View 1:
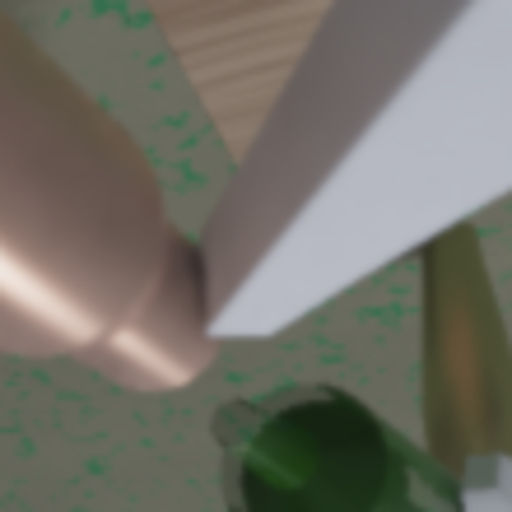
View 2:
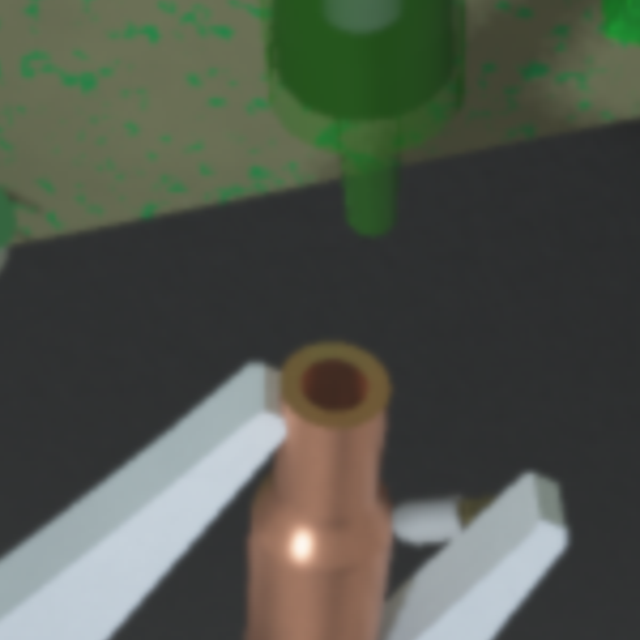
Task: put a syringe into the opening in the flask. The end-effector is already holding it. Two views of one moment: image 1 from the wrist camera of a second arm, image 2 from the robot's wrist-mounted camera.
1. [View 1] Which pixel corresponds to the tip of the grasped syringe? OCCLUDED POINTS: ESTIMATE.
(233, 423)
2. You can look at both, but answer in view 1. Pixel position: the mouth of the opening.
(154, 314)
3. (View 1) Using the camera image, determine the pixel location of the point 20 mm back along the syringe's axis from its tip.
(313, 474)
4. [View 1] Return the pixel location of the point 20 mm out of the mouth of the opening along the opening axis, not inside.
(230, 370)
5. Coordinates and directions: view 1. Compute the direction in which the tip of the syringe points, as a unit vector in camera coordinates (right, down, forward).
[-0.56, -0.24, -0.79]
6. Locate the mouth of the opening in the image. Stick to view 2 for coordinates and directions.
(334, 384)
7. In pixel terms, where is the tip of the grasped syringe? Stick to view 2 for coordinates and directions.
(372, 217)
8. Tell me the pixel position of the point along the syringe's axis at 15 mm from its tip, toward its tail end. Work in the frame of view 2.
(366, 100)
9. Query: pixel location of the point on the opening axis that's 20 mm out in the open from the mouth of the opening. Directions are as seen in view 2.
(346, 246)
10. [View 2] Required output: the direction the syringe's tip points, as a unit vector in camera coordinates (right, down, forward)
[0.08, 0.76, 0.64]
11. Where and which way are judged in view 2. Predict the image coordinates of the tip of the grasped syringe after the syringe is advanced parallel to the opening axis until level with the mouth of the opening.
(353, 408)
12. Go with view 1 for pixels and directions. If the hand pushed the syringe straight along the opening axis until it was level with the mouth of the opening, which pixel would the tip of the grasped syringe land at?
(132, 358)
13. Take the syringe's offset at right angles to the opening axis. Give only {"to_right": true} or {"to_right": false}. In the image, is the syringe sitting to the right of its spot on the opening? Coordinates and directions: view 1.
{"to_right": false}
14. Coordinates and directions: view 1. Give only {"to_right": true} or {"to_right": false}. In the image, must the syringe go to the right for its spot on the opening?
{"to_right": true}
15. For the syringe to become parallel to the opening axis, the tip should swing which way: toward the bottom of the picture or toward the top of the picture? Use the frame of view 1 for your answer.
Down
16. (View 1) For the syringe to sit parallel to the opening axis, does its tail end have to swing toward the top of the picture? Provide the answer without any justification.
Yes
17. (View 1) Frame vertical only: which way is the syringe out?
Toward the bottom
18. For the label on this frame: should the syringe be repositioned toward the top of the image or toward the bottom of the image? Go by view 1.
Top
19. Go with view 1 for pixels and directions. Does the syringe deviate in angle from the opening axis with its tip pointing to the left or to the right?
Left
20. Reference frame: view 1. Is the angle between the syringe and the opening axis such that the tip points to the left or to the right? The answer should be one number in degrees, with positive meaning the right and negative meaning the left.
-6
